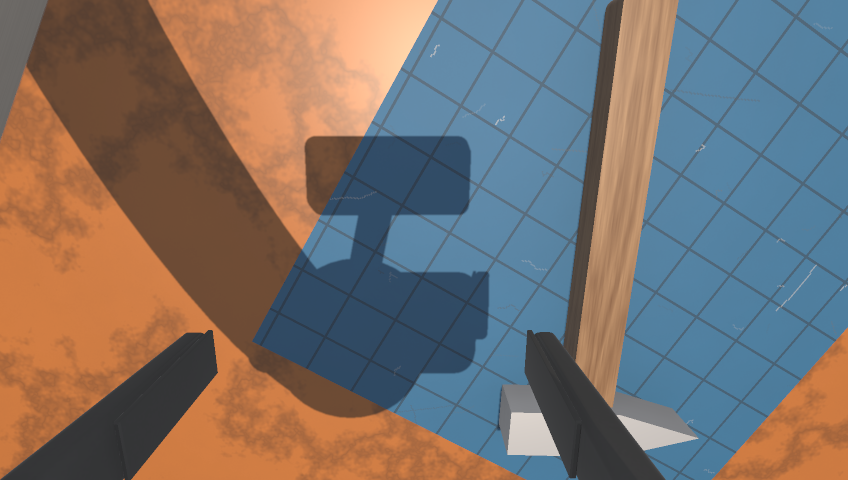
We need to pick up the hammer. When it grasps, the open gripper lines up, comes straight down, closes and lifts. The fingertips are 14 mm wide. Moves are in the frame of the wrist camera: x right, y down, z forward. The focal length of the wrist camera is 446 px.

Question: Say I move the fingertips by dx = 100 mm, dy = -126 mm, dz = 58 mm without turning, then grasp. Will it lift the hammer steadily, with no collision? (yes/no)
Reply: no

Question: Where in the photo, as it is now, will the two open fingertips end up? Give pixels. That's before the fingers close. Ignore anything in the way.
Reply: (519, 17) and (731, 19)

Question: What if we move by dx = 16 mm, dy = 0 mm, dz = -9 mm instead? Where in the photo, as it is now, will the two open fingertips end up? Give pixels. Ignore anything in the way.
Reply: (258, 360) and (591, 359)

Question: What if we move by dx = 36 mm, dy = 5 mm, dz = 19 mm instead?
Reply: (350, 350) and (619, 350)

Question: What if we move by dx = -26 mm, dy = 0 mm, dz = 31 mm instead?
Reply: (185, 329) and (434, 329)

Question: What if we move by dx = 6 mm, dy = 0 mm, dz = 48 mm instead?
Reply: (287, 321) and (512, 321)

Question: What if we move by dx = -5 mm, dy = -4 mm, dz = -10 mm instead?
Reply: (178, 346) and (513, 346)

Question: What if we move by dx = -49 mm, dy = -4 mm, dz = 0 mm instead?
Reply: (46, 337) and (358, 337)

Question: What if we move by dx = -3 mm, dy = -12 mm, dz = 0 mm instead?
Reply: (204, 311) and (514, 311)
